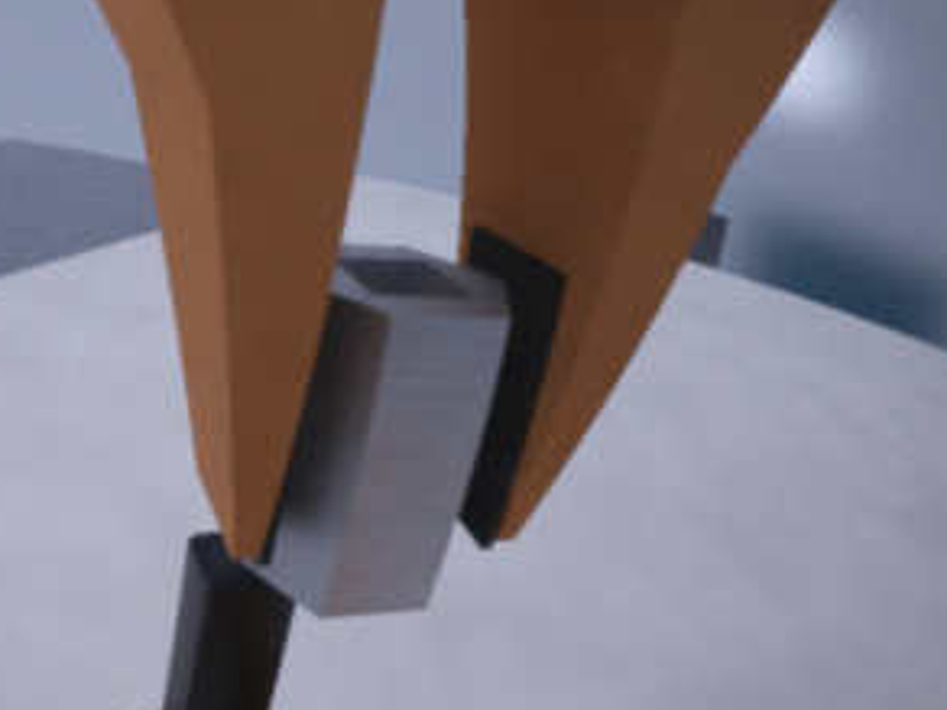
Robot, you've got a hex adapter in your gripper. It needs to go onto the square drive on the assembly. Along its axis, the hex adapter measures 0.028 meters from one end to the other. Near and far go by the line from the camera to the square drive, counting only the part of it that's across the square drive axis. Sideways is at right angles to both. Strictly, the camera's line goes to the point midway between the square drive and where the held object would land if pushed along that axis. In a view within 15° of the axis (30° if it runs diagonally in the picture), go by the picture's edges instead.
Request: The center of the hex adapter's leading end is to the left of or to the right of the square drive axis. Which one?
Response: Right
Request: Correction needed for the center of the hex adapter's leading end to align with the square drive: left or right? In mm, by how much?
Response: Left, 9.3 mm
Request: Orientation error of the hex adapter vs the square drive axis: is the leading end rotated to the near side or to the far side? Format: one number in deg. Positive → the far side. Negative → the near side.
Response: 3
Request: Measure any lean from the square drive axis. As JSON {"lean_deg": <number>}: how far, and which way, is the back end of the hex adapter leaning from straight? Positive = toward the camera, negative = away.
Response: {"lean_deg": 3}
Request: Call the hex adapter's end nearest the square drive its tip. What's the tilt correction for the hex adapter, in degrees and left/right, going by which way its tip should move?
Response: 2° right
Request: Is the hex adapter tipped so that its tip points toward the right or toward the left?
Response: Its tip points toward the left.
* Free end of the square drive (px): [244, 550]
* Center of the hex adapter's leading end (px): [339, 555]
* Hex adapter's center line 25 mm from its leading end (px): [395, 310]
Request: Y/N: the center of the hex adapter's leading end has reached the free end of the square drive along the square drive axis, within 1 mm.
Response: Yes
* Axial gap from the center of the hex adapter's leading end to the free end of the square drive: 0.8 mm
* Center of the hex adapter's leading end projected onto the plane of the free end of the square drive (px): [338, 562]
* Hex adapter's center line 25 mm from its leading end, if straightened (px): [385, 304]
